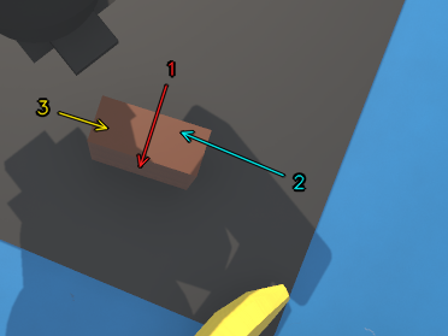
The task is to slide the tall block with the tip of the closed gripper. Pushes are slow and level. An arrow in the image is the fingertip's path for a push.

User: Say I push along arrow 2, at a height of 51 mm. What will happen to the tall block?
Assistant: It slides, and turns counterclockwise by about 15° (seen from above).
